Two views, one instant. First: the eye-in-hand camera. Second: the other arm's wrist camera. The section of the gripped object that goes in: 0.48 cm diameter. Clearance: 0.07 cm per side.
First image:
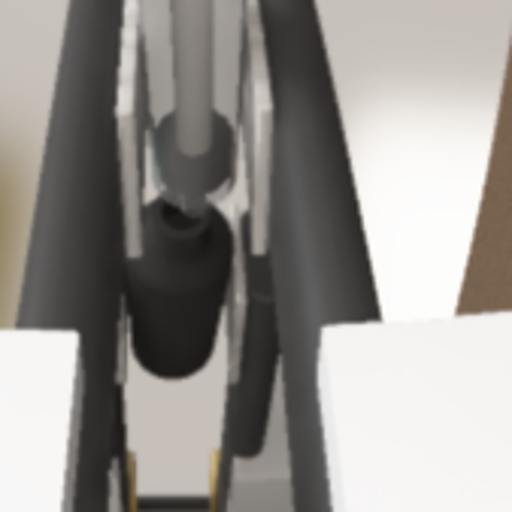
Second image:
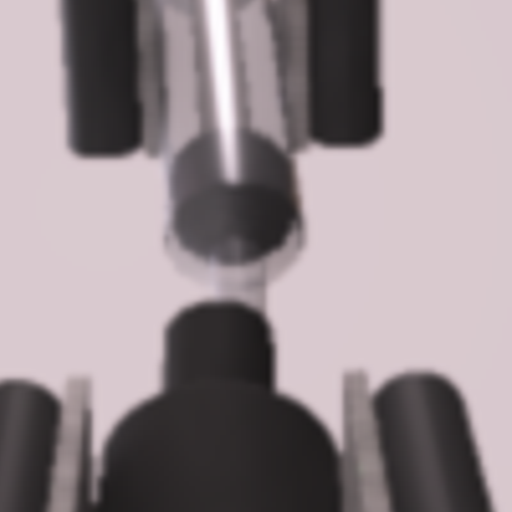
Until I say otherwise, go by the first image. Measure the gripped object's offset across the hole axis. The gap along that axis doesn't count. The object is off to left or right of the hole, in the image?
Right
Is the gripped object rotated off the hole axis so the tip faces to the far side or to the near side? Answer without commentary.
near side
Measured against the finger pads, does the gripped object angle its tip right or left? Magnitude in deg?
0°
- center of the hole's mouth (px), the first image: (181, 211)
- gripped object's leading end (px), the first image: (194, 206)
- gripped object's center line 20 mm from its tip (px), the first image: (194, 140)
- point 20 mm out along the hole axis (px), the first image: (185, 154)
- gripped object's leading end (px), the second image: (242, 323)
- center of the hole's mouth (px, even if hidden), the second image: (219, 339)
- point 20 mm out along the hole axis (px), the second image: (217, 180)
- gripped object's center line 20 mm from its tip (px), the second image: (230, 177)
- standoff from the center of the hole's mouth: 1.9 mm
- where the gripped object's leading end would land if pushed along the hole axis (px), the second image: (243, 339)
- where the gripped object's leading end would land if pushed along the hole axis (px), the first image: (194, 211)
